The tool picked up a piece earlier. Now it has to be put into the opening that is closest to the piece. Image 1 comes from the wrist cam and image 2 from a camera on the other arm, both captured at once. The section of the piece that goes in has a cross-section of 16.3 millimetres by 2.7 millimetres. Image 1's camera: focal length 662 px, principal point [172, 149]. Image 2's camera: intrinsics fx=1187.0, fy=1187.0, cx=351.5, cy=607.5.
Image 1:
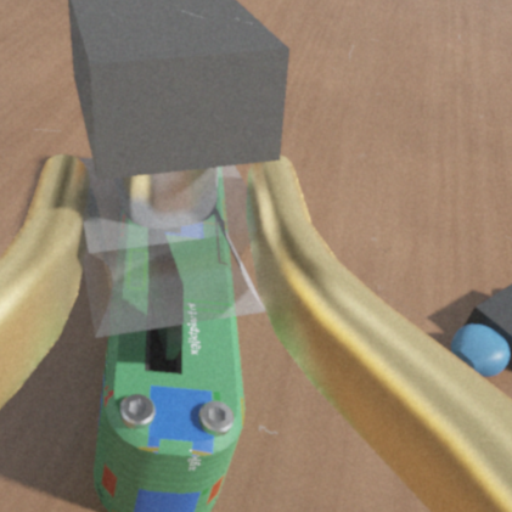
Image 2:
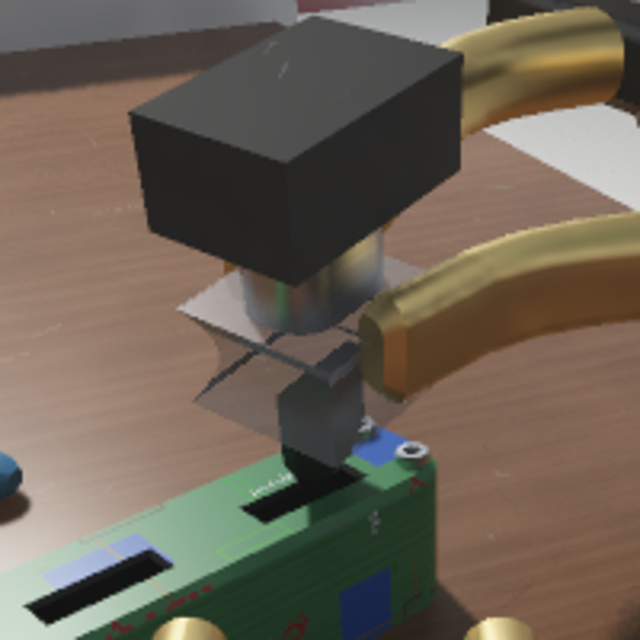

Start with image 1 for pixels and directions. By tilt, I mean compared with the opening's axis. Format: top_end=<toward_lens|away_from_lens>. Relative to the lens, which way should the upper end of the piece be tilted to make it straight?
top_end=toward_lens
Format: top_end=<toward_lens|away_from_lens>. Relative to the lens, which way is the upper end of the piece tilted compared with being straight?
top_end=away_from_lens
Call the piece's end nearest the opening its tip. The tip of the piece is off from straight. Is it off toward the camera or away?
toward
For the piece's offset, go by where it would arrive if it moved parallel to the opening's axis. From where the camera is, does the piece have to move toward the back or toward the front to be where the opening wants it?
back
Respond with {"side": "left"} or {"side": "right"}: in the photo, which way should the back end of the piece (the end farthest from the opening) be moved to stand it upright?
{"side": "right"}
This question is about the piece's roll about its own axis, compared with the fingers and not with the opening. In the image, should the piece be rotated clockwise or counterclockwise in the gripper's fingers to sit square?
clockwise
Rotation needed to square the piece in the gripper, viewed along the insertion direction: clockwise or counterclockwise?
Clockwise
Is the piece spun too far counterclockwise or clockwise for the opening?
Counterclockwise
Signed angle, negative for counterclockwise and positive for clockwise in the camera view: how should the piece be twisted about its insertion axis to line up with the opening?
12°
